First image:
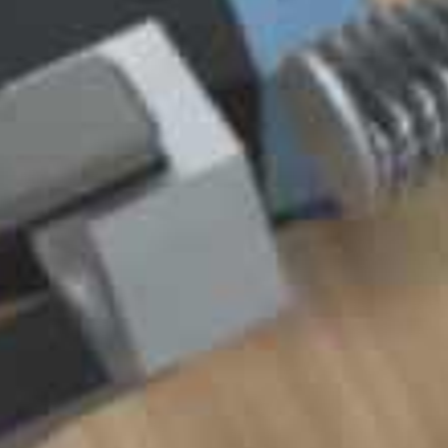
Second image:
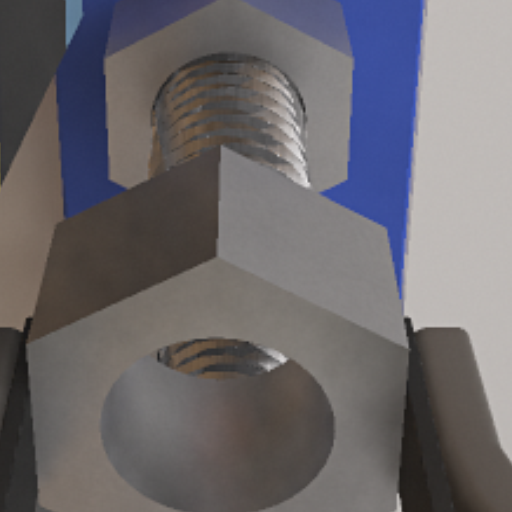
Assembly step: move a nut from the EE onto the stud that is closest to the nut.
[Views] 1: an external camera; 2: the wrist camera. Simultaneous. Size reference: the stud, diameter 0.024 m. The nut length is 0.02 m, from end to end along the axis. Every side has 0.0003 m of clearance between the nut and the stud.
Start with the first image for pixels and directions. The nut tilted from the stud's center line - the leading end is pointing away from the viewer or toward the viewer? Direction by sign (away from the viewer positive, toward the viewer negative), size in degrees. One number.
-1

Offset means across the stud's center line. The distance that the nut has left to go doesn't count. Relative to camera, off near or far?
Far

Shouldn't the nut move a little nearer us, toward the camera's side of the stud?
Yes

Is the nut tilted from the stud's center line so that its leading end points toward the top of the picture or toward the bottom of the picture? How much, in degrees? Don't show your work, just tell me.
1 degree up

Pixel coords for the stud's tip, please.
x=324, y=134

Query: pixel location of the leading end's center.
x=208, y=173

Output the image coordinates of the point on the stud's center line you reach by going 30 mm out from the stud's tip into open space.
x=113, y=234

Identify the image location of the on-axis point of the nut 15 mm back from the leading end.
x=101, y=224

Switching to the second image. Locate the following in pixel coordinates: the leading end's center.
x=220, y=300

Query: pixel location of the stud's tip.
x=230, y=243

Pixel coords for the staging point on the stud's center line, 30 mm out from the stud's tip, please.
x=233, y=412

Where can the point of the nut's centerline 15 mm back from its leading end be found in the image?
x=218, y=392

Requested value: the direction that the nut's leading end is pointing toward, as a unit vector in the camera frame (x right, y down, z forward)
[0.02, -0.39, 0.92]

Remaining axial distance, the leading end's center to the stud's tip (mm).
15.2 mm

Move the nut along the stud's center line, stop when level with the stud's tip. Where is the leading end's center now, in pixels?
x=220, y=224

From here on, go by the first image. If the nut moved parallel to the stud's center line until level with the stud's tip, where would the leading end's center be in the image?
x=312, y=124
